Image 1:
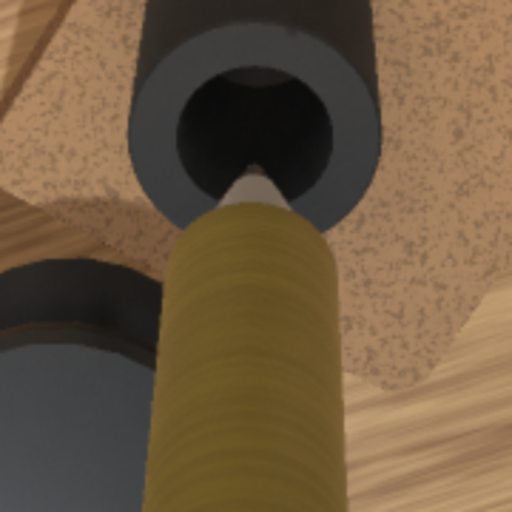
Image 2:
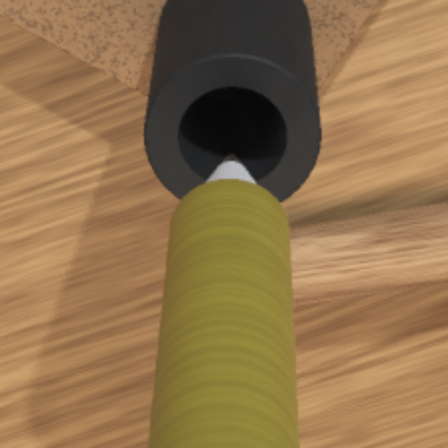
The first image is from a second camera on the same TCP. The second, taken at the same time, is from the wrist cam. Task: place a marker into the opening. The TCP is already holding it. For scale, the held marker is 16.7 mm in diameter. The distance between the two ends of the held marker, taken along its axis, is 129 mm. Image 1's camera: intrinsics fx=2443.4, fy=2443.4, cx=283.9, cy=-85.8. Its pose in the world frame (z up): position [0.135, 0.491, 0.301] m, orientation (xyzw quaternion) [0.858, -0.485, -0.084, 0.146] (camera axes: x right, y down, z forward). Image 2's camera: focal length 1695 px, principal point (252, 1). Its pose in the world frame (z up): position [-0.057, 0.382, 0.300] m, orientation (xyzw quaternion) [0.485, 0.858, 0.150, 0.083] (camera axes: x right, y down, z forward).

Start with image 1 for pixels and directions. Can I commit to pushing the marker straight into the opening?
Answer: Yes. It's lined up and straight, so guide it straight in.
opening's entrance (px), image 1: (254, 138)
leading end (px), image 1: (254, 171)
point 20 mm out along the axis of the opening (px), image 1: (252, 221)
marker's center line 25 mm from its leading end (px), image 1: (251, 284)
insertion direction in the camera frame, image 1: [0.00, -0.33, 0.94]
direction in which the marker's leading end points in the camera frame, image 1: [0.00, -0.33, 0.94]
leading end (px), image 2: (231, 159)
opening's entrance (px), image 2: (232, 137)
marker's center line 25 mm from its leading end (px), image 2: (229, 235)
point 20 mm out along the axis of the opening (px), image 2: (231, 193)
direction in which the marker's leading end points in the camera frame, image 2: [0.00, -0.33, 0.94]
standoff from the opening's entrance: 8.2 mm
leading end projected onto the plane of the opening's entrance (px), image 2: (232, 137)
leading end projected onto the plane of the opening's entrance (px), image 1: (255, 138)
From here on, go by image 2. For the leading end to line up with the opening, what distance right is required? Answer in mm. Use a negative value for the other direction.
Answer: +0.1
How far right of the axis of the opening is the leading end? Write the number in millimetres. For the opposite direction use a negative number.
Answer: -0.1
